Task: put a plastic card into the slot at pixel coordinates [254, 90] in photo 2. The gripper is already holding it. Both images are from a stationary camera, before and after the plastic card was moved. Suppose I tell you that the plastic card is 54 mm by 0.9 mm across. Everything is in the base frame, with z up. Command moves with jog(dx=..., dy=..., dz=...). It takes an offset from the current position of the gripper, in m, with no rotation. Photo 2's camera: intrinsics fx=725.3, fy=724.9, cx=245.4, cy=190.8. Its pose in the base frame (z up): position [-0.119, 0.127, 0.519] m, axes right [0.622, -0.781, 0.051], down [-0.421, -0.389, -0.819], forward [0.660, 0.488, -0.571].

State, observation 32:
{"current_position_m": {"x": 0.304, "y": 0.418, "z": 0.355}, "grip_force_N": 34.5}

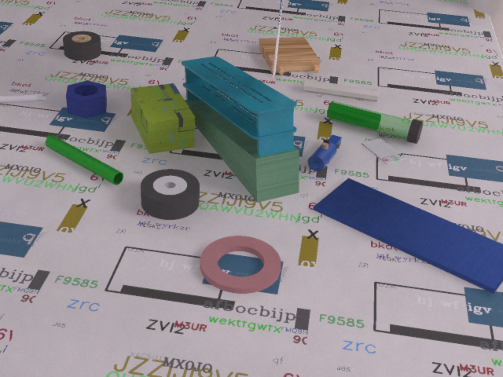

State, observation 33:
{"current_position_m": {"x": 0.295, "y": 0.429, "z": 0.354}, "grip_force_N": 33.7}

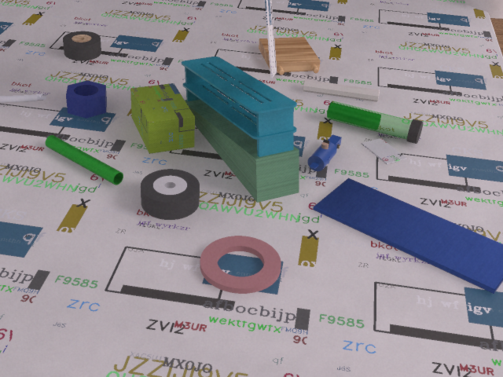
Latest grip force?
33.7 N
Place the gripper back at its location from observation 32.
jog(dx=0.009, dy=-0.011, dz=0.001)
